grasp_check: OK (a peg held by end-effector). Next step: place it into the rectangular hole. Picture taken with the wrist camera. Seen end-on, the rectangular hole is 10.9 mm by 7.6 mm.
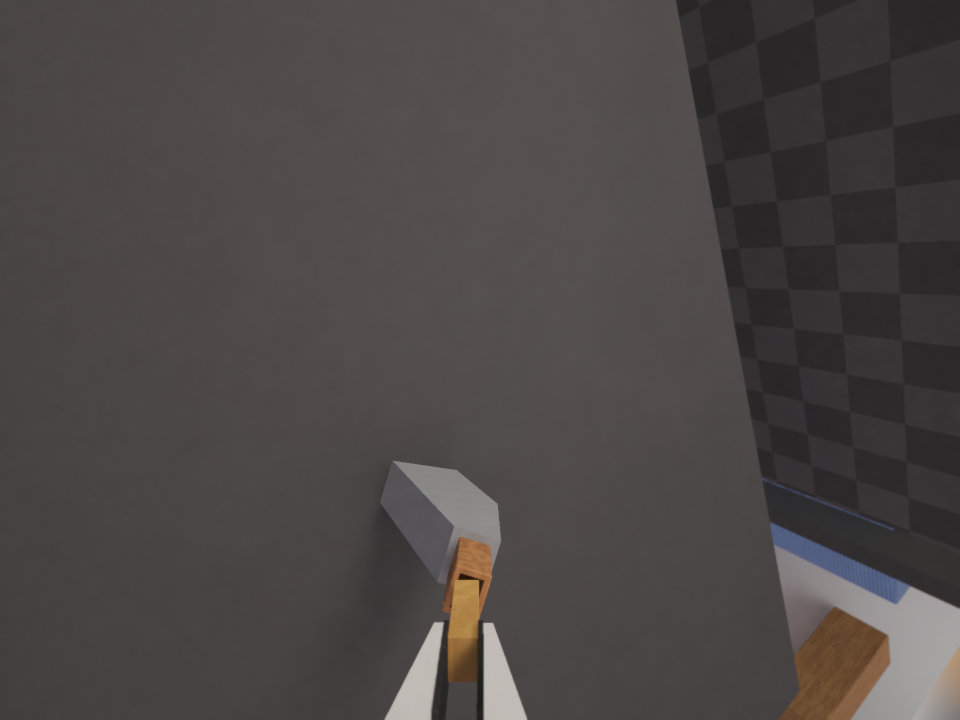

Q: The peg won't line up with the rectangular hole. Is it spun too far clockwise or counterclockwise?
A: It's spun 17.2° too far counterclockwise.

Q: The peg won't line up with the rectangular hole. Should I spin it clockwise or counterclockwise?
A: Spin it 17.2° clockwise.

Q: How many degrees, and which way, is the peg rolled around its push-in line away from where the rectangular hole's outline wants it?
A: 17.2° counterclockwise.
